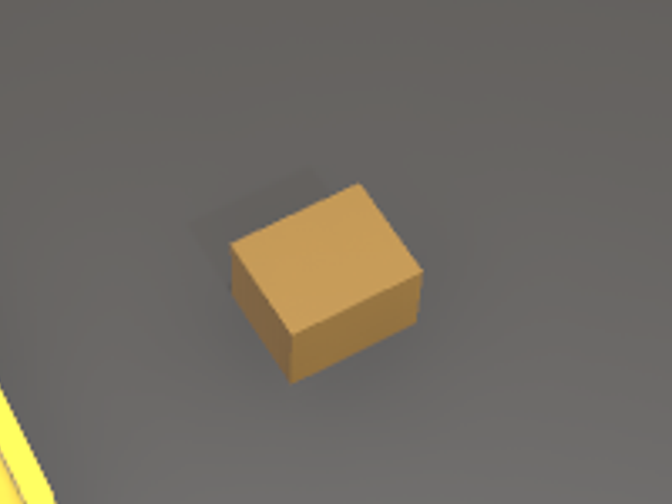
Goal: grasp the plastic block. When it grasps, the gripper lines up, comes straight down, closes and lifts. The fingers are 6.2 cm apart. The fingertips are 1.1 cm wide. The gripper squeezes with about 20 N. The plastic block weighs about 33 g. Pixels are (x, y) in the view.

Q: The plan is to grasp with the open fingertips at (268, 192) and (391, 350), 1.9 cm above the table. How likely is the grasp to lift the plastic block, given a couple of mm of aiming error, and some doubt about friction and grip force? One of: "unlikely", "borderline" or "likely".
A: likely
